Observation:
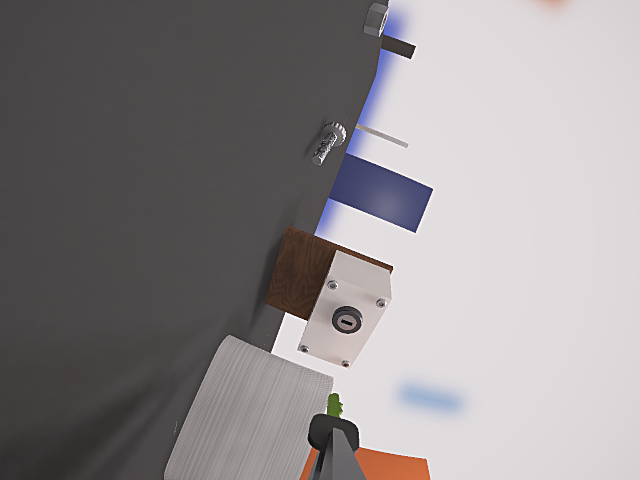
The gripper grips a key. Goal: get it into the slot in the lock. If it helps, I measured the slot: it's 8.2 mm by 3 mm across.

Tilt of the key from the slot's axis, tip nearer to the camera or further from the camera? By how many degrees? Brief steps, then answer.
If it were straight, the key would be seen about 53° from end-on
It's seen about 35° from end-on
Its rear end leans 53 - 35 = 18° nearer to the camera, so its tip points further from the camera
So: 18° further
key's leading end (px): [335, 394]
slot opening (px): [346, 322]
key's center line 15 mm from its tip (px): [335, 411]
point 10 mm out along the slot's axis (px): [345, 331]
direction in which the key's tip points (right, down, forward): [0.05, -0.05, 1.00]
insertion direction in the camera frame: [0.17, -0.36, 0.92]
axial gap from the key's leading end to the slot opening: 64.7 mm
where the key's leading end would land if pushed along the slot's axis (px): [348, 322]
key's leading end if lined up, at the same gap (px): [333, 395]
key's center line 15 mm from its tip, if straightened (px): [331, 417]
